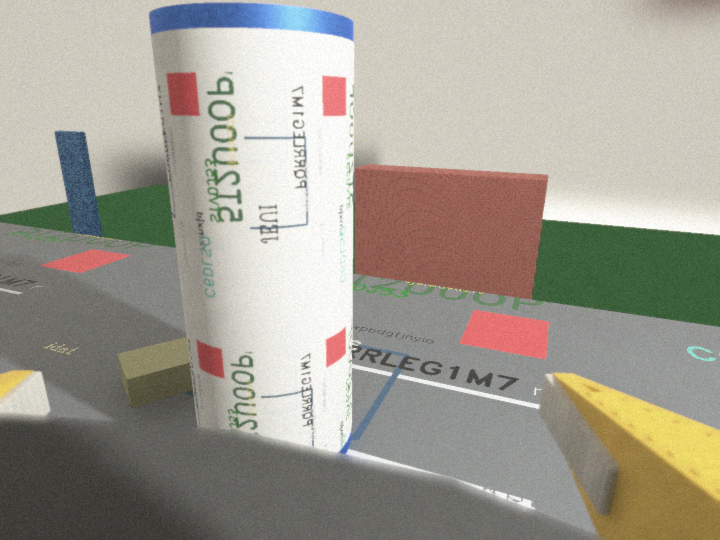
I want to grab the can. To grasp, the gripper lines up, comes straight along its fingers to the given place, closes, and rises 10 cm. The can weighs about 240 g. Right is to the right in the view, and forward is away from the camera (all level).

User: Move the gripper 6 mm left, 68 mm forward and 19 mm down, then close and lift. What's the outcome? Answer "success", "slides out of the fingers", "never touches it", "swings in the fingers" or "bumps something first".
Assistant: success
